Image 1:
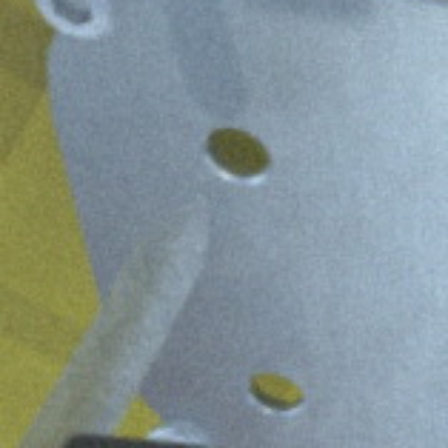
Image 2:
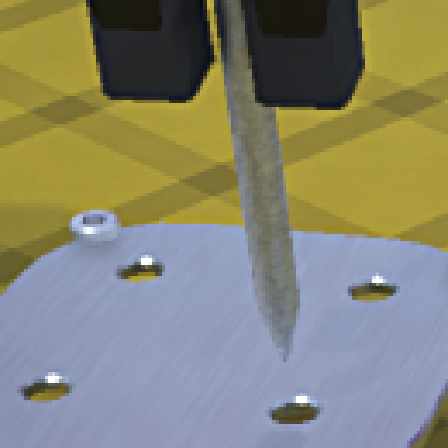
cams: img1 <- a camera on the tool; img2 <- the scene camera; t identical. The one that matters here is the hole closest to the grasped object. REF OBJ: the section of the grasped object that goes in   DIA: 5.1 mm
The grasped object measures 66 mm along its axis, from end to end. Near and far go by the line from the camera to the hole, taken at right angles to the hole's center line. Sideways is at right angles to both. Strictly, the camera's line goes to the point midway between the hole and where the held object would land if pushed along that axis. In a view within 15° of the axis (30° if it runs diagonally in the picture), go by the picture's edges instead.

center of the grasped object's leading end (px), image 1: x=205, y=195
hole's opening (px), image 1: x=236, y=156
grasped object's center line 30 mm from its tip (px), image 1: x=69, y=435
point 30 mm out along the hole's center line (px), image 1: x=103, y=379
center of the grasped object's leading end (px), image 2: x=286, y=359
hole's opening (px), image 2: x=295, y=410
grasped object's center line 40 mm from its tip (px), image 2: x=242, y=45
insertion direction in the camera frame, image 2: [0.00, 0.86, 0.51]
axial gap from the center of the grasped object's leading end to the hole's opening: 7.6 mm
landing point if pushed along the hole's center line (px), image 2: x=291, y=415
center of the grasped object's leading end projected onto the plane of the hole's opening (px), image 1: x=234, y=146
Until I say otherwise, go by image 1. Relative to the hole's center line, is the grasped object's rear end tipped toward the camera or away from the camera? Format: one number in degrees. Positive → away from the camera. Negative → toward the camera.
-1
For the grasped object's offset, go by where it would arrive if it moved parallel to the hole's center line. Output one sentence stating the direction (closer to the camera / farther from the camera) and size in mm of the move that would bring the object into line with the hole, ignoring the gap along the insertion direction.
Move it 1.0 mm farther from the camera.
